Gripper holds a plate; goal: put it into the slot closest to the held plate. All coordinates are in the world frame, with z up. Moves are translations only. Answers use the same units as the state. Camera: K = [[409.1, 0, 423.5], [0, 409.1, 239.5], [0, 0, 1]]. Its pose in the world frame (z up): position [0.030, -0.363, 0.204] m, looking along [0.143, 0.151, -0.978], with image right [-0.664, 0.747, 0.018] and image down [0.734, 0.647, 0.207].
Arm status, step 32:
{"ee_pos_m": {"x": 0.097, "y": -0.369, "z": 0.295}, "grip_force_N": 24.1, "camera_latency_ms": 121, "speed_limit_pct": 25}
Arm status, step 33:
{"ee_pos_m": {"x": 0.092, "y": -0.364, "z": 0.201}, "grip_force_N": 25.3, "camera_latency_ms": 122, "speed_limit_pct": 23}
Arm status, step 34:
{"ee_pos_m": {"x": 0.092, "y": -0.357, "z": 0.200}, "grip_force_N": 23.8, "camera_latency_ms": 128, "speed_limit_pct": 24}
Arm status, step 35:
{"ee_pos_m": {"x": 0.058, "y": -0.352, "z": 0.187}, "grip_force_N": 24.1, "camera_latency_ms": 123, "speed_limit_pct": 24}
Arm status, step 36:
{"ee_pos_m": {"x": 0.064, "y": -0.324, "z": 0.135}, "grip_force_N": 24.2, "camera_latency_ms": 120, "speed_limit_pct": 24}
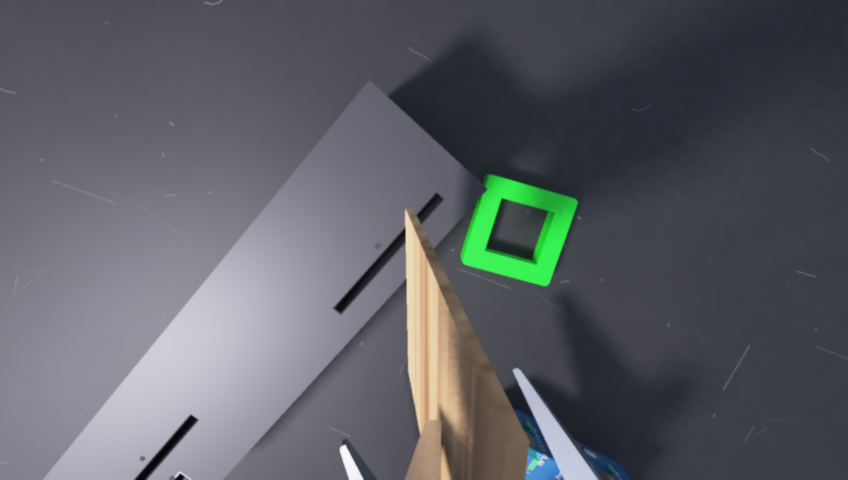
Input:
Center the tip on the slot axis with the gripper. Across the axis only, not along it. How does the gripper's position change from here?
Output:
{"x": 0.000, "y": -0.012, "z": 0.000}
